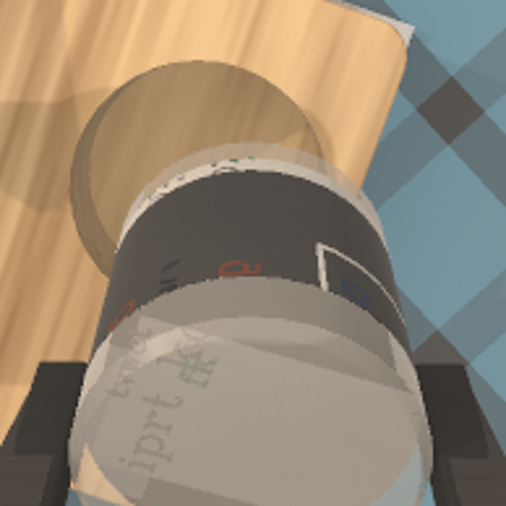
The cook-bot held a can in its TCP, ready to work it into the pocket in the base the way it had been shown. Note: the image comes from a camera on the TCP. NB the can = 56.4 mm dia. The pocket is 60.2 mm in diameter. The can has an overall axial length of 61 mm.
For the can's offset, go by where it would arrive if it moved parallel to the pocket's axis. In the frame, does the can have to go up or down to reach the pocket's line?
It has to go up in the frame.

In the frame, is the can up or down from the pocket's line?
It's down from the line in the frame.

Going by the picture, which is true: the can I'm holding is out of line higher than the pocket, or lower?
lower

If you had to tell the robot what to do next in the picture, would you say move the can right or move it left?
I'd say move it left.

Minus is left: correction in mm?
-12.3 mm

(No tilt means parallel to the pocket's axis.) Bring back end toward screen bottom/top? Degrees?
Toward screen top, 20.1°

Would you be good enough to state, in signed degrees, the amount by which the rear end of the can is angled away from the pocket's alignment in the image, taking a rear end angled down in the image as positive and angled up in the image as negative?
+20.1°

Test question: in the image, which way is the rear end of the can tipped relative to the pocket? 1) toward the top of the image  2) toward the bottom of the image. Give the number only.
2
